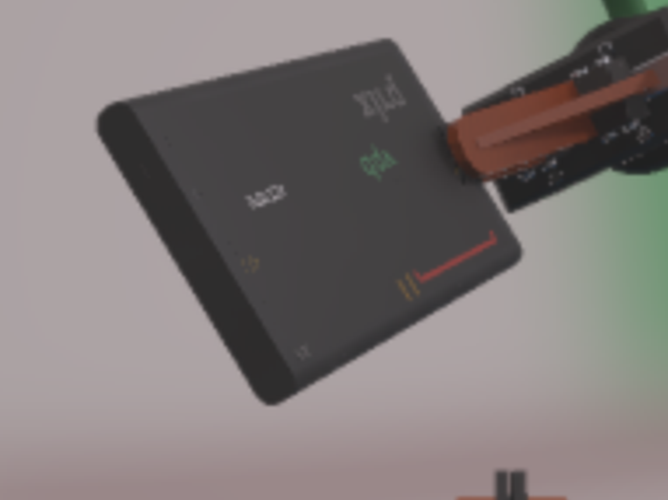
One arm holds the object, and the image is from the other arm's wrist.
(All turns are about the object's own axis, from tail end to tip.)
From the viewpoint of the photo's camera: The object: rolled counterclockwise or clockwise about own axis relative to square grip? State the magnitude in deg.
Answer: Counterclockwise, 7°

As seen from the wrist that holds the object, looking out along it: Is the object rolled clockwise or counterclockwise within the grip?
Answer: Clockwise
